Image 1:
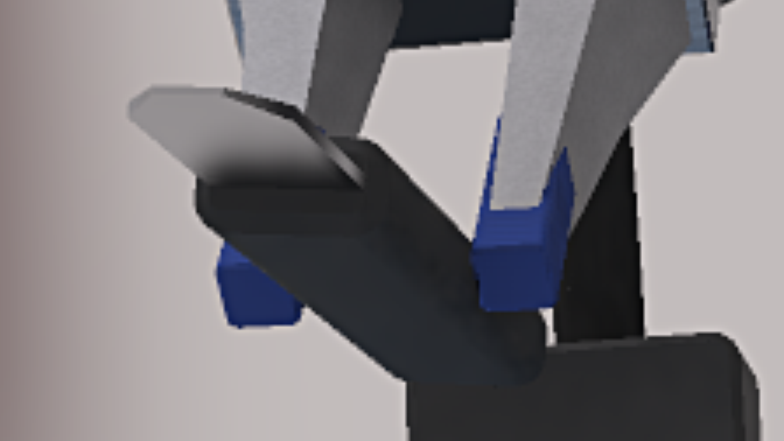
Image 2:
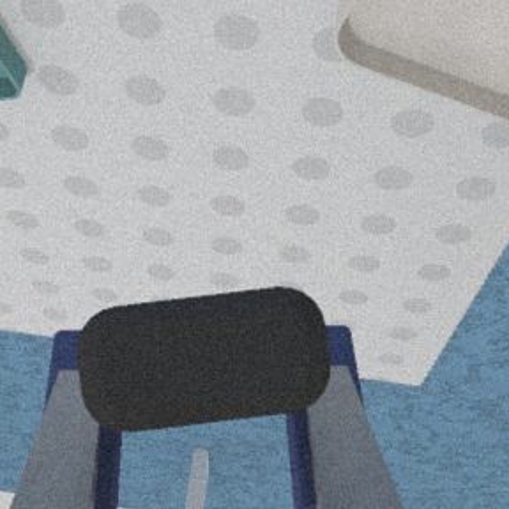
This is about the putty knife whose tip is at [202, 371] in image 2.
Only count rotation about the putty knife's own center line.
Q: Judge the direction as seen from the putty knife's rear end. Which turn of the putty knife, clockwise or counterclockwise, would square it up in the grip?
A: Clockwise

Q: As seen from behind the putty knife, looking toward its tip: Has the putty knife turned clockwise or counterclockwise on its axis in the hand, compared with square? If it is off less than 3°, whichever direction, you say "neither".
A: Counterclockwise

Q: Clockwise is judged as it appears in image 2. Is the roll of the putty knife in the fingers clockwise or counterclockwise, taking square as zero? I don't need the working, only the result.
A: Counterclockwise

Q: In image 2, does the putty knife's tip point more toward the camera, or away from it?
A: Away
